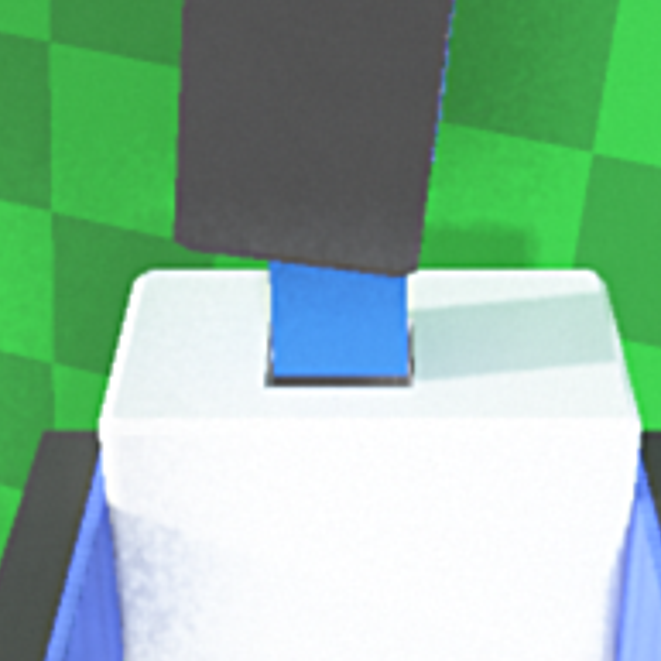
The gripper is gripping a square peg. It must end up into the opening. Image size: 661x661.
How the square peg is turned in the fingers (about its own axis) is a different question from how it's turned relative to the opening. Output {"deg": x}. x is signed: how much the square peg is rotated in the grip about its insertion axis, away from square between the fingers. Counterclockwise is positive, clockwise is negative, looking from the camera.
{"deg": 5}

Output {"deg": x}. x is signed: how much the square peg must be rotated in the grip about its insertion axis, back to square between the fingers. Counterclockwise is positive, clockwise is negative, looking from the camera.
{"deg": -5}
